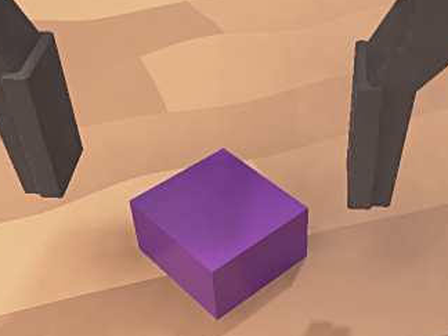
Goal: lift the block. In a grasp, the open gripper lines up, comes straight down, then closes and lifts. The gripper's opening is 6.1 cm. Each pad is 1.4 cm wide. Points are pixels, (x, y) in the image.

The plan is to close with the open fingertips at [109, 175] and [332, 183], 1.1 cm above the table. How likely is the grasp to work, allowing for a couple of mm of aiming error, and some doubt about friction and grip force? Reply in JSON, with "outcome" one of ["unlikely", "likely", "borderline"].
{"outcome": "unlikely"}
